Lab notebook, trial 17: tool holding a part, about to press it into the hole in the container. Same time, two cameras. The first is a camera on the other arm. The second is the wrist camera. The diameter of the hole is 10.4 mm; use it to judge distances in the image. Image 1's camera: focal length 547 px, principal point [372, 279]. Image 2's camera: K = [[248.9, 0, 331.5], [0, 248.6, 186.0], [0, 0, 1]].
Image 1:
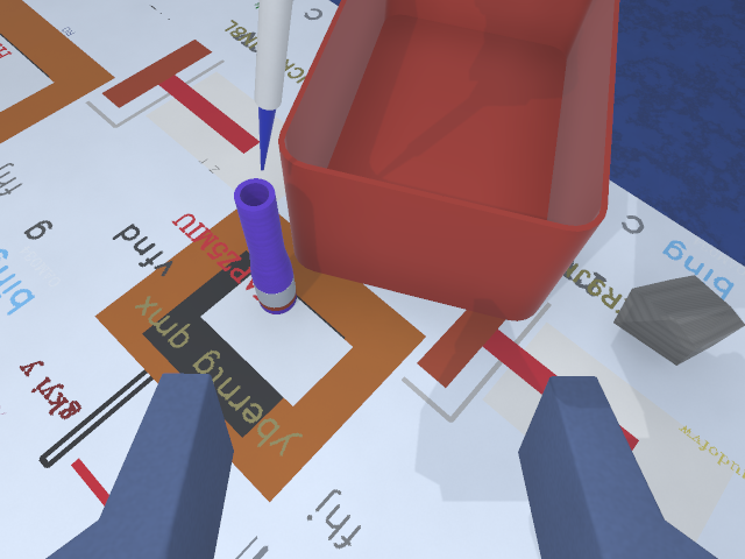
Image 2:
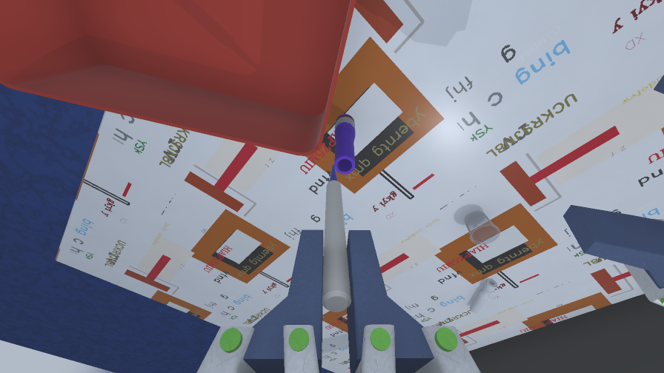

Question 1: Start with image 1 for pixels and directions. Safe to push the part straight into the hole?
No. Tilt the part's back end 9.1° to the left and 5.5° further from the camera, pivoting on its leading end. Move the part 5 mm to the left and 7 mm nearer to the camera. Then slide it straight in.
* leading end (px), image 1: [262, 169]
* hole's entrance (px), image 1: [254, 194]
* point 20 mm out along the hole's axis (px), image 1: [246, 156]
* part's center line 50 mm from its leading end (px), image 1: [270, 62]
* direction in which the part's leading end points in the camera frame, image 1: [-0.23, 0.42, 0.88]
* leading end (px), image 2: [333, 165]
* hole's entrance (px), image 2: [344, 165]
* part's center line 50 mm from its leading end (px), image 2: [334, 199]
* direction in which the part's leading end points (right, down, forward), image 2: [0.00, -0.42, 0.91]
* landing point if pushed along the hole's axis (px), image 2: [333, 162]
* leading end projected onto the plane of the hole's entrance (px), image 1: [263, 177]
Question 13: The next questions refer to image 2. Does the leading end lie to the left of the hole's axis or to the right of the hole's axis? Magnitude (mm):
left, 8 mm
